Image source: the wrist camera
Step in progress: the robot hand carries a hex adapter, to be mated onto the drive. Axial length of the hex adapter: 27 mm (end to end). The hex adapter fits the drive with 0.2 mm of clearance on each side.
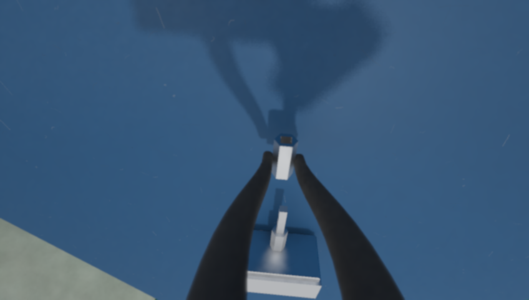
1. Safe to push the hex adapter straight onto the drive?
Not yet. Shift the hex adapter 5.4 mm right and 6.5 mm away from the camera. Then guide it straight on.
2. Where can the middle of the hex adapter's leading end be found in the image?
[281, 172]
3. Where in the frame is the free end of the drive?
[283, 209]
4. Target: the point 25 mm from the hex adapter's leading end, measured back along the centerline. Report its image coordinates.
[285, 143]
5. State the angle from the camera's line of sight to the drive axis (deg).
37°
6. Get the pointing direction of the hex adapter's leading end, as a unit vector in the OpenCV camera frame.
[-0.05, 0.76, 0.64]
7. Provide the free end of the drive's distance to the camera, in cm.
19.7 cm
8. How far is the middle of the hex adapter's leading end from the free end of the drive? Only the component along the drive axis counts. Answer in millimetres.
46.7 mm
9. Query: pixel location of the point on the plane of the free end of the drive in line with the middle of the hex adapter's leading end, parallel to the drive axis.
[275, 214]
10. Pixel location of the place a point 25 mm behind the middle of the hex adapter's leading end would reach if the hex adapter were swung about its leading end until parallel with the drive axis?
[285, 142]
